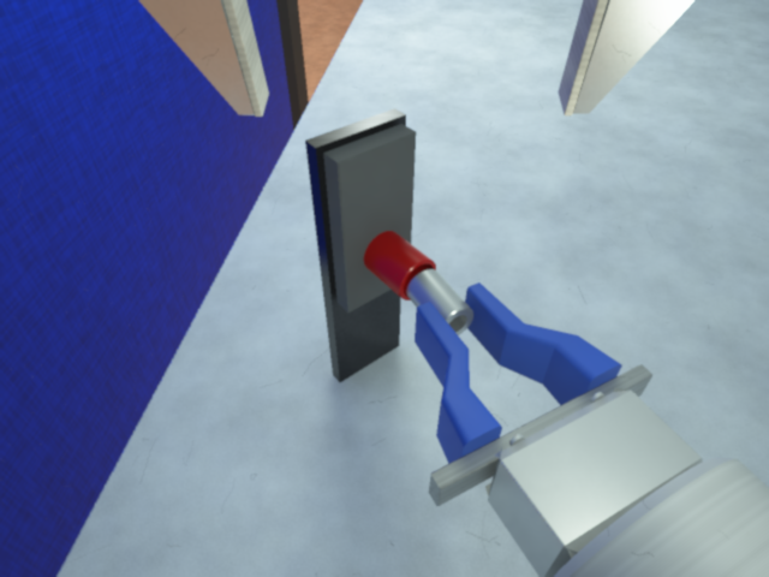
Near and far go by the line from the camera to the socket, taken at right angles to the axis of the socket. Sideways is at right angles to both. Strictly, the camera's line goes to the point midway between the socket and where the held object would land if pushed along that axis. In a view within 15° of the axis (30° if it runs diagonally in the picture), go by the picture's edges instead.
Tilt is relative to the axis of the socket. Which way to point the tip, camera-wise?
Toward the camera.

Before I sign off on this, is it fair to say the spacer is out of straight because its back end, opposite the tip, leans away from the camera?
No

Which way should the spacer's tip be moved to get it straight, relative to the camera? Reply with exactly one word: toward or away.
toward

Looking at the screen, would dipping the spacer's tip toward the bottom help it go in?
Yes

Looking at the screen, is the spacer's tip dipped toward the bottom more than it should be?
No
